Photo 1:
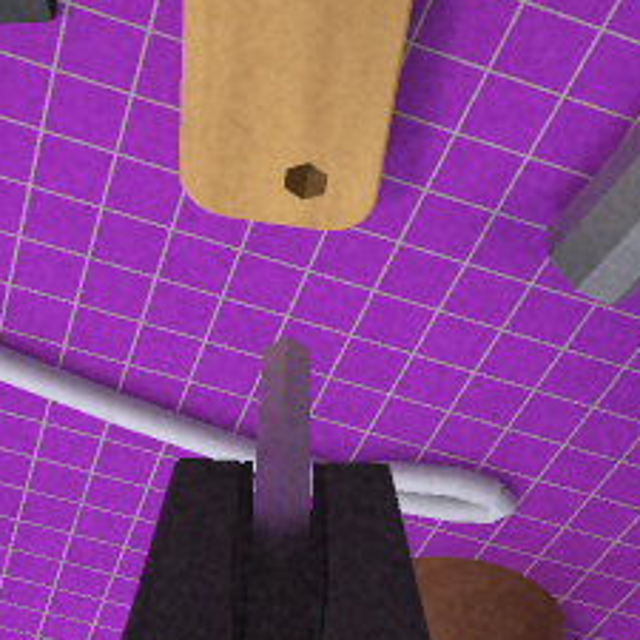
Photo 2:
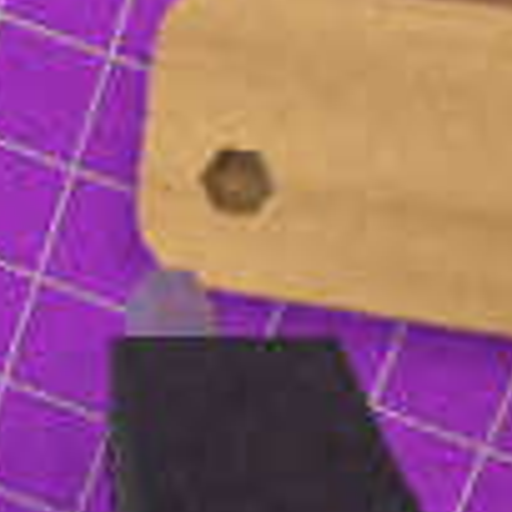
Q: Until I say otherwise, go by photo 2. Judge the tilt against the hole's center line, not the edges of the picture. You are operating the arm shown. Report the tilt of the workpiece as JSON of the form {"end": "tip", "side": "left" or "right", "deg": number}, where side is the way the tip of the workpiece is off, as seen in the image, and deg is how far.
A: {"end": "tip", "side": "left", "deg": 15}
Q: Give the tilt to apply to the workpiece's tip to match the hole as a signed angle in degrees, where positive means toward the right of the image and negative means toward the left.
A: +15°
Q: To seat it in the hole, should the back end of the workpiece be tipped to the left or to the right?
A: left
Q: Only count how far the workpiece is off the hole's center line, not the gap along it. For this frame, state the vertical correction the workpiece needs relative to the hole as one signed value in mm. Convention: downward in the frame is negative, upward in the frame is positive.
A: +1.2 mm
